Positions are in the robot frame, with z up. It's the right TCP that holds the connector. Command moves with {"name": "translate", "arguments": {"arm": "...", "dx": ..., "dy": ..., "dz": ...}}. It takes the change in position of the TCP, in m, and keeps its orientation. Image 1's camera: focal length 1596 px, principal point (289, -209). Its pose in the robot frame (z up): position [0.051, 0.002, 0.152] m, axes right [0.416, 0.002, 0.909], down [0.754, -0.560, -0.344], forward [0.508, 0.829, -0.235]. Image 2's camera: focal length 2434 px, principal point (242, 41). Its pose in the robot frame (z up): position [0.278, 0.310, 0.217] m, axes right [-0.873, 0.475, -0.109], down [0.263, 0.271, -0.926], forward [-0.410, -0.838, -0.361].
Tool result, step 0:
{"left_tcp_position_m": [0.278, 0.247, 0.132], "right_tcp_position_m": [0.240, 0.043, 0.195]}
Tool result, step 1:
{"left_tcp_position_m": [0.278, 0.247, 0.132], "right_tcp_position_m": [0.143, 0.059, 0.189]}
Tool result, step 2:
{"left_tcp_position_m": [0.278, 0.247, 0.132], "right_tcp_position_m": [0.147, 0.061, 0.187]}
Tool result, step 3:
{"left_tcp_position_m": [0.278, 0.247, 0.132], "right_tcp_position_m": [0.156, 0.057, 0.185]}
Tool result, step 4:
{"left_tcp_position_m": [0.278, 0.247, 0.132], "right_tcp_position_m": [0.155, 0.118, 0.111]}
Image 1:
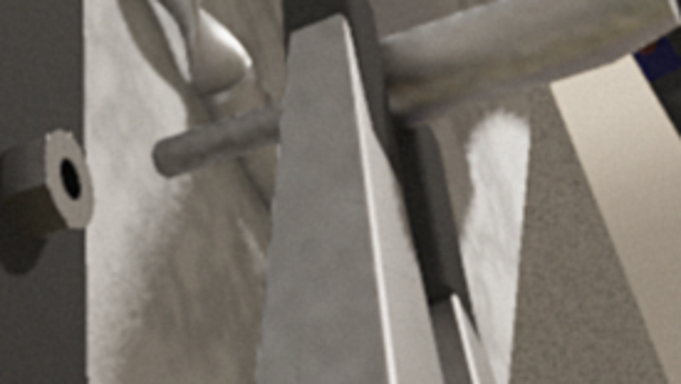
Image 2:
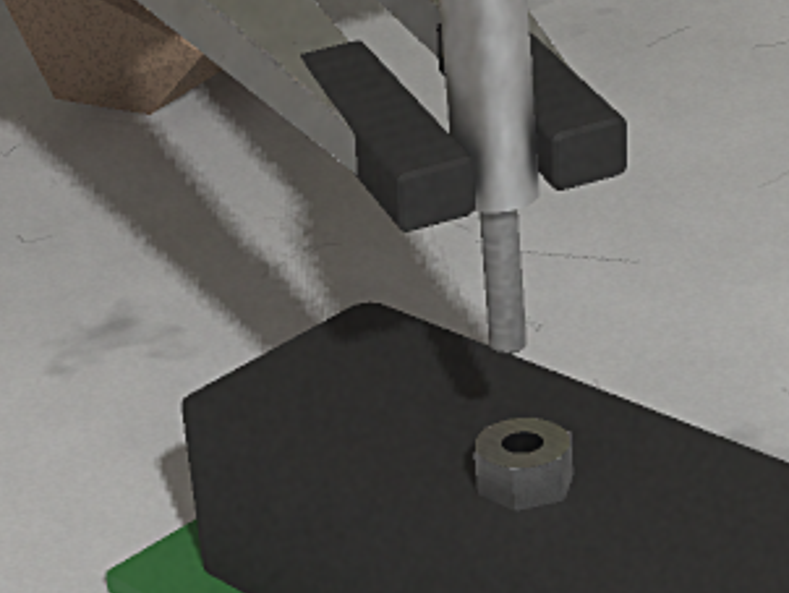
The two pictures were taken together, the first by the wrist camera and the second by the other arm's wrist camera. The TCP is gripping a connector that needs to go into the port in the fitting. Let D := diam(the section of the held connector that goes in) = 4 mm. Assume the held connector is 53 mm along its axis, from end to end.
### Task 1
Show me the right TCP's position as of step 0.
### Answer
[0.240, 0.043, 0.195]
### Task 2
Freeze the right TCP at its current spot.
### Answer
{"name": "translate", "arguments": {"arm": "right", "dx": 0.000, "dy": 0.000, "dz": 0.000}}
